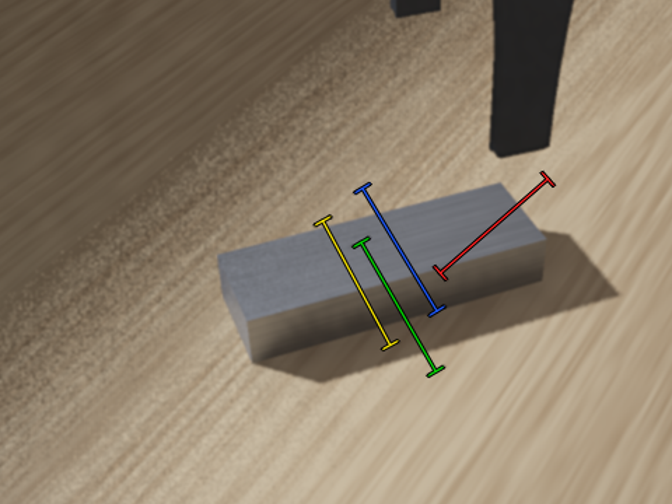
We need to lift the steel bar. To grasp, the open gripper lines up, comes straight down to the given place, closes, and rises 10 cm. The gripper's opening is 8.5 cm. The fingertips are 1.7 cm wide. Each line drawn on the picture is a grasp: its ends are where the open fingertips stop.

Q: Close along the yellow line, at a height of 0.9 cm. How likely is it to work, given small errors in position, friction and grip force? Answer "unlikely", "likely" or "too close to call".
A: likely
